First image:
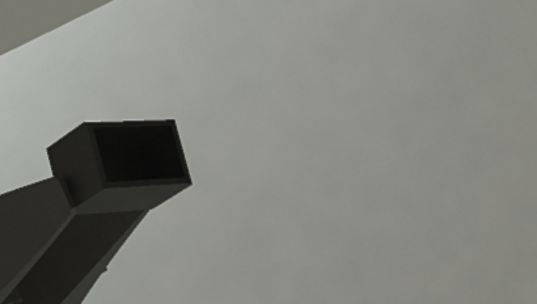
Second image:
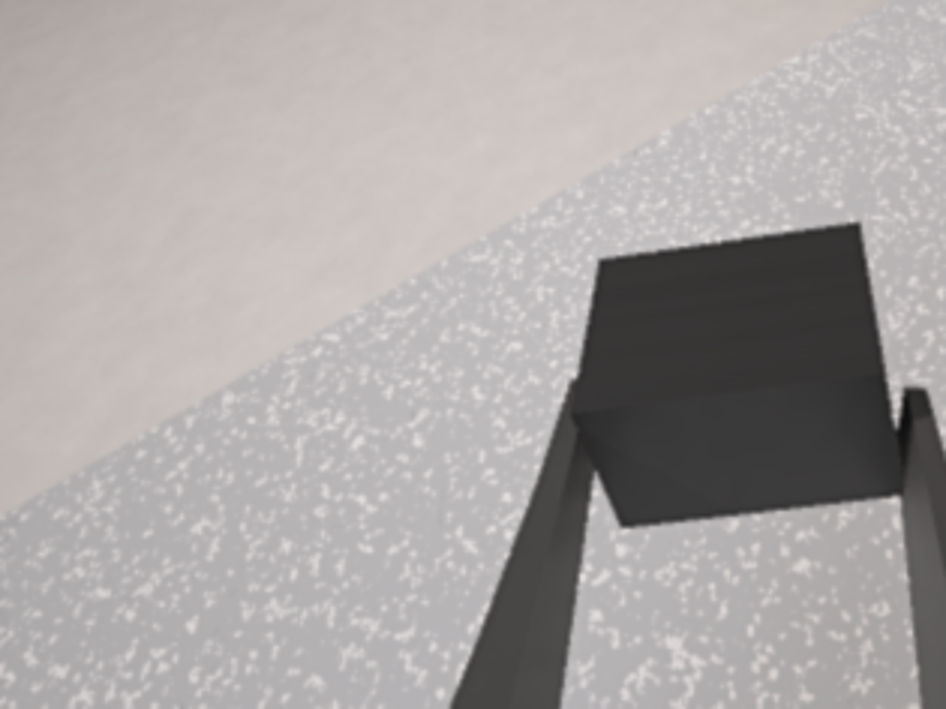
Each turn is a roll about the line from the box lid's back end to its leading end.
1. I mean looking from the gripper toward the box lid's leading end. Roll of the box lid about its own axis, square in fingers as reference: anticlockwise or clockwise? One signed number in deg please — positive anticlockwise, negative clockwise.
11
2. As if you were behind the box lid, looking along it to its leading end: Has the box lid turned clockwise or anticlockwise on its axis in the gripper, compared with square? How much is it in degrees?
anticlockwise, 11 degrees
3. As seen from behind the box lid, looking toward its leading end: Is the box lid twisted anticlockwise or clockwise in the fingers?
anticlockwise
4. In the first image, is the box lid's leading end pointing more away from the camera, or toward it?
toward
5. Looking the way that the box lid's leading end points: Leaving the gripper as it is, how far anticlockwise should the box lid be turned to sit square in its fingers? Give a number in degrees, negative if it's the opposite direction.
-11
